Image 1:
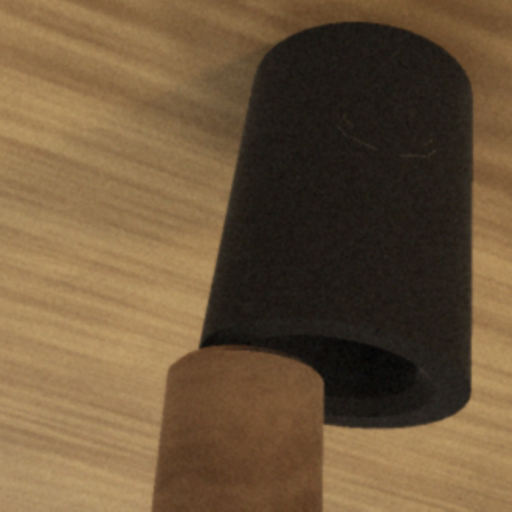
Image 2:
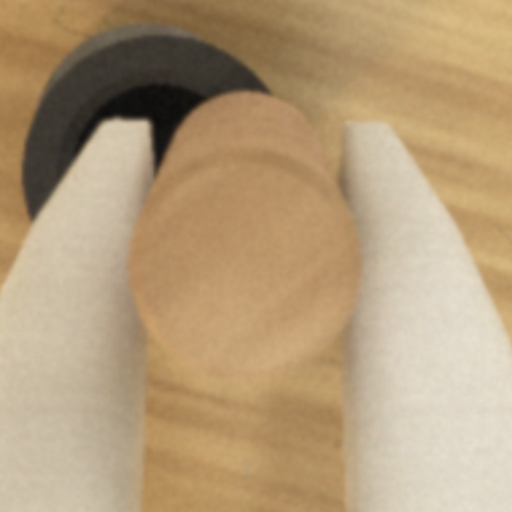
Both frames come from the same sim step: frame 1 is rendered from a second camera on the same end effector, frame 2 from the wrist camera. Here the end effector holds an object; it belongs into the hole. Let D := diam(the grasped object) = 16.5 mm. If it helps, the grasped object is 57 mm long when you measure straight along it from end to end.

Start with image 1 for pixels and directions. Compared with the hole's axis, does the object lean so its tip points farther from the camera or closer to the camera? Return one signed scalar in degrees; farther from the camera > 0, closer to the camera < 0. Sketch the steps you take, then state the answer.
Tip at [245, 372]
10 mm back along its center line: [239, 469]
If it were straight, that would be at [229, 468]
The difference has a component of 0.2 px farther from the camera
At about 2.86 px/mm, that's 0.2 / 2.86 = 0.1 mm
Its tail end leans asin(0.1 / 10) = 1° that way, so its tip points closer to the camera
Answer: -1

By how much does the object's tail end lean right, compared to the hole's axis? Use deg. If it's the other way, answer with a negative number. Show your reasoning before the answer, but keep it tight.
Tip at [245, 372]
10 mm back along its center line: [239, 469]
If it were straight, that would be at [229, 468]
The difference has a component of 10.2 px right
At about 10.09 px/mm, that's 10.2 / 10.09 = 1.0 mm
Its tail end leans asin(1.0 / 10) = 6° that way, so its tip points left
Answer: +6

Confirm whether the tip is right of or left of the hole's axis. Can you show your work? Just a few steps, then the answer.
Tip at [245, 372], hole at [330, 379]
Gap along the axis ≈ 0.9 mm
Pushed straight in, it lands at [246, 364]
Its miss has a component of 85.0 px left
Scale that way ≈ 9.47 px/mm
Offset = 85.0 / 9.47 = 9.0 mm
Answer: Left
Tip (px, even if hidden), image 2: [245, 169]
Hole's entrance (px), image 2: [159, 171]
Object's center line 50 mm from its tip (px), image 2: [245, 251]
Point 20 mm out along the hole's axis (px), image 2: [170, 198]
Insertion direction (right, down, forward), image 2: [-0.12, -0.02, 0.99]
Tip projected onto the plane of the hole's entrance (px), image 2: [245, 168]
